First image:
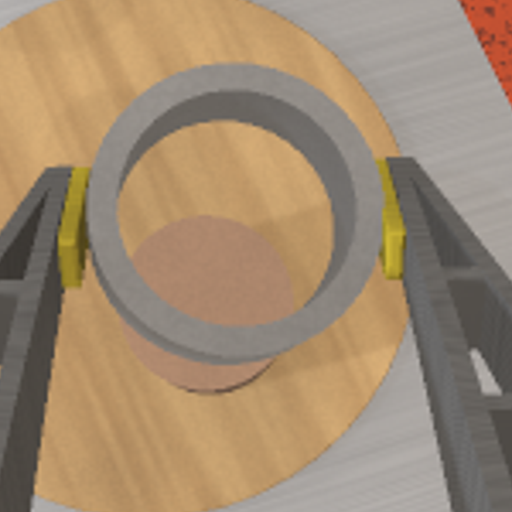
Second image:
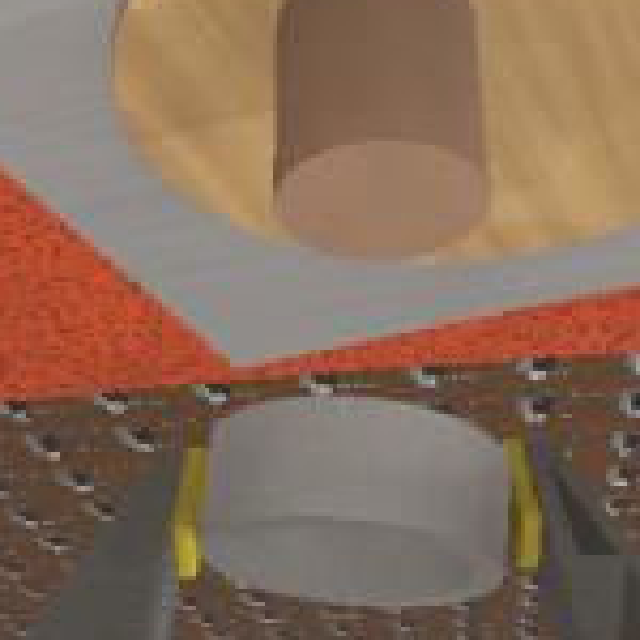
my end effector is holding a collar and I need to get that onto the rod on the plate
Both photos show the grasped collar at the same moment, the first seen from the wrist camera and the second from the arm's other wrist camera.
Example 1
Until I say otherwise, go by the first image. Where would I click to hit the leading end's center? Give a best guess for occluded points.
(225, 227)

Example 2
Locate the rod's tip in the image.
(205, 302)

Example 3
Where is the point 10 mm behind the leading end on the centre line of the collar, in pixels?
(234, 211)

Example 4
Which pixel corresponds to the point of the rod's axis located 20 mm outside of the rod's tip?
(201, 287)

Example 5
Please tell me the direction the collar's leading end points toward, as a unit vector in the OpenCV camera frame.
[-0.15, 0.15, 0.98]

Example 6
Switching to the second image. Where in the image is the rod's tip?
(382, 205)

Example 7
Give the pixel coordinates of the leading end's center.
(360, 455)

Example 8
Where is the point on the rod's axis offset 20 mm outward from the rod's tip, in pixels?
(388, 354)

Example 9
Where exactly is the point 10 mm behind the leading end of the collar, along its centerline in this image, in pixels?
(352, 539)

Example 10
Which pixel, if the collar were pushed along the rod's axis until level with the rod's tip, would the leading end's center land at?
(354, 233)

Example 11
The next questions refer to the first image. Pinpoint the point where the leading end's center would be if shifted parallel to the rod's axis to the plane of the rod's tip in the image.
(227, 260)

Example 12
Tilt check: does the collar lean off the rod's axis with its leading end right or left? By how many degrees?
Left, 7°

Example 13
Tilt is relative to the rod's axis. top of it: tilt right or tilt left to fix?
left

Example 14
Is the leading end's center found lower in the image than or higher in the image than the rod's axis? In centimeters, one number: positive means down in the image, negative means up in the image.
-0.63

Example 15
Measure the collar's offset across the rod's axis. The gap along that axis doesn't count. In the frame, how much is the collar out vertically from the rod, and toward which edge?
6.3 mm, toward the top edge

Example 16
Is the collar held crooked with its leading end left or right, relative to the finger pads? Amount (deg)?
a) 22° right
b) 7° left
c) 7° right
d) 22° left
b

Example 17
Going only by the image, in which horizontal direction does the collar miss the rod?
Rightward

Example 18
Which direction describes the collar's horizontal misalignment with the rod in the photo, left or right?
Right
